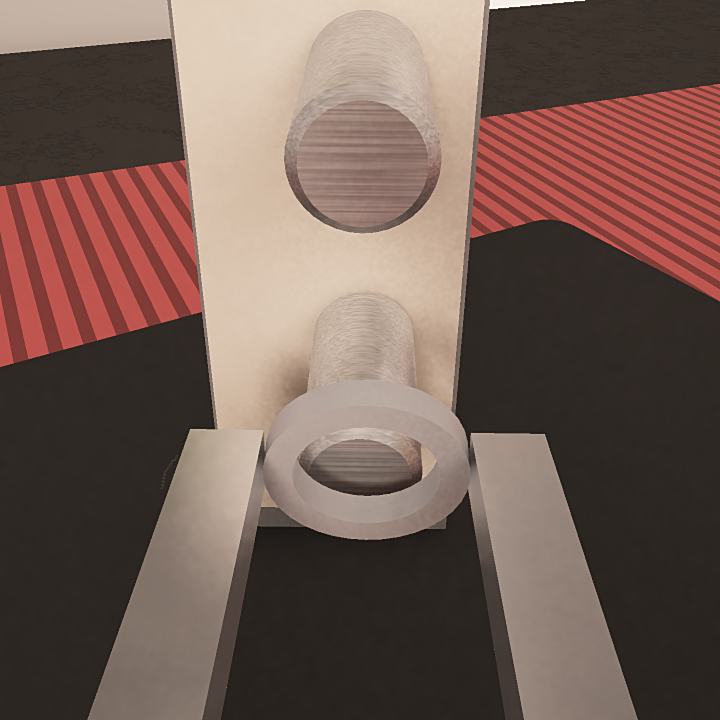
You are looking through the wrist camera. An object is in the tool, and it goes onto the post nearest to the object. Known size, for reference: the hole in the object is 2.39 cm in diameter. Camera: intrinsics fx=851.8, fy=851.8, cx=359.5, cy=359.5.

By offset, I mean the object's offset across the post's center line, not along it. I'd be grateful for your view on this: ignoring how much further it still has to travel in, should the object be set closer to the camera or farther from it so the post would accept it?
farther
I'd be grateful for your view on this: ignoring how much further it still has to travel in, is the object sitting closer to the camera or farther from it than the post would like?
closer
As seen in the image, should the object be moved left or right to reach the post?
Left
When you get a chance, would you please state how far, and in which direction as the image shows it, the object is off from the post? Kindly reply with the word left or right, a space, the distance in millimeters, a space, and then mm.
right 1 mm
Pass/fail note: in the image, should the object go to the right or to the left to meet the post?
To the left
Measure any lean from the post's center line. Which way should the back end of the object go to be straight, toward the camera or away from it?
Toward the camera, by 9°.
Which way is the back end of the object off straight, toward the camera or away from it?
Away from the camera, by 9°.
